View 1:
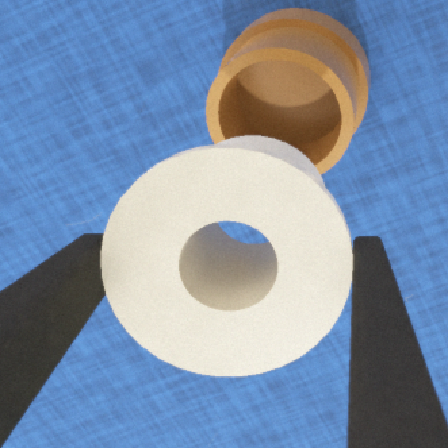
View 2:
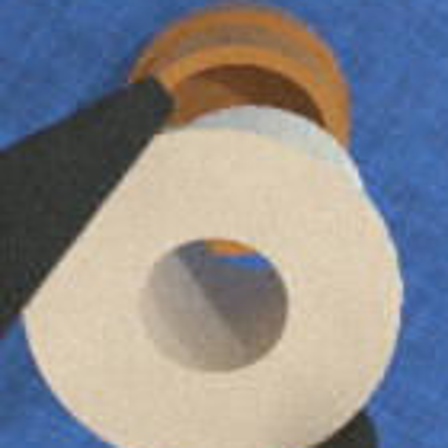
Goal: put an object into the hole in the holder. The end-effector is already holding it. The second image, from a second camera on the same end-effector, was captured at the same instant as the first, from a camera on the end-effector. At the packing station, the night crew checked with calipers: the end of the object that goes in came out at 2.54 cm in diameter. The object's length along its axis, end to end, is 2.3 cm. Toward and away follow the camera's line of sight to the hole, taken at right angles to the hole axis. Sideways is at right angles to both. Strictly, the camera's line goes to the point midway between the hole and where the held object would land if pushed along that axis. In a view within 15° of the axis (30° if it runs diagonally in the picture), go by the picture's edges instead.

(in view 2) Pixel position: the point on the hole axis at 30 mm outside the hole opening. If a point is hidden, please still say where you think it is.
[234, 230]
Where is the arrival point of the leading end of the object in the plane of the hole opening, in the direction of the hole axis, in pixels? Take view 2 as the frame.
[253, 133]
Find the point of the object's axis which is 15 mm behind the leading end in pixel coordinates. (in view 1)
[238, 243]
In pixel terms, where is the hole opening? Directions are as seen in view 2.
[237, 152]
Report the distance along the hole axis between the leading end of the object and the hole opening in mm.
32.0 mm
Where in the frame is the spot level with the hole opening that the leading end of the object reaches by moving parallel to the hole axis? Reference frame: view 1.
[286, 132]
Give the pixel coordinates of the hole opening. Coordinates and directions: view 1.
[280, 118]
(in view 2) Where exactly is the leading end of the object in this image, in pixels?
[254, 213]
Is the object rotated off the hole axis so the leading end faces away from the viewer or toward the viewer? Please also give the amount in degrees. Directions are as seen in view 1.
9.3° away
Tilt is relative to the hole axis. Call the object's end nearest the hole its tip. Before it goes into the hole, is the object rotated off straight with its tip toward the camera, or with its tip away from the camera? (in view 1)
It's rotated with its tip away from the camera.
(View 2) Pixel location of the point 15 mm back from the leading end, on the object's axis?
[230, 270]
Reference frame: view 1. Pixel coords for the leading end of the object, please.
[253, 207]
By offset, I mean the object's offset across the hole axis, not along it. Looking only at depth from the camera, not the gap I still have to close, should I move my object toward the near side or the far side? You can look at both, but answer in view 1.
Toward the near side.
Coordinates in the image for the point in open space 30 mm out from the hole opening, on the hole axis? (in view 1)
[248, 183]
